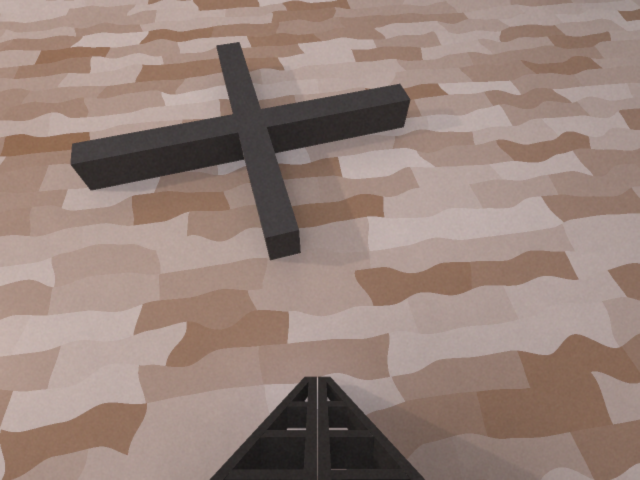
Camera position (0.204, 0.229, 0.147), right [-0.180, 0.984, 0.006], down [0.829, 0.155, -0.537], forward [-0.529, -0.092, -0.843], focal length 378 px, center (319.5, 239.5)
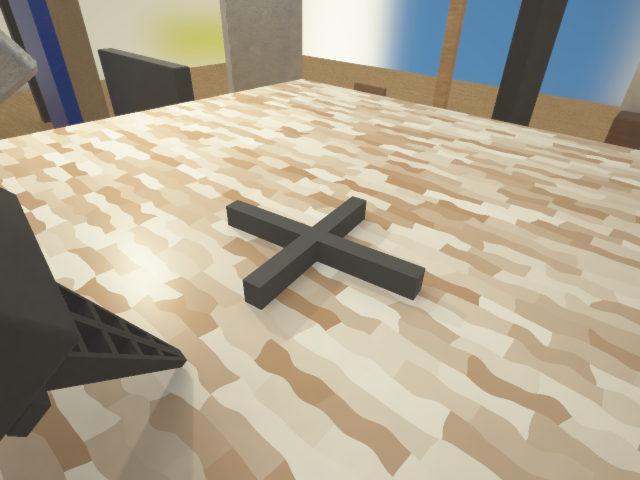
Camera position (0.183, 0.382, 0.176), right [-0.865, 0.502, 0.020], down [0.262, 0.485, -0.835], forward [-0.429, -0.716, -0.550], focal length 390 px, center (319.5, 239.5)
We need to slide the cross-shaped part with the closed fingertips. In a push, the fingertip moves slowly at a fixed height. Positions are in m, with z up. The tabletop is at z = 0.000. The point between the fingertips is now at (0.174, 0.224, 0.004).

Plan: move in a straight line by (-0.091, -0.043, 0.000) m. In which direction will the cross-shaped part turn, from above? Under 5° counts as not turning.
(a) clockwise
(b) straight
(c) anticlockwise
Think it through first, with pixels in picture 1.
The push goes from (317, 382) to (266, 178).
In picture 1, it goes mostly up.
The center of mass is at (252, 134). Projected to the push's height, it's at (253, 141).
The push's line passes through the center of mass.
Pushing up, through the center of mass, slides it with almost no turn.
Answer: b
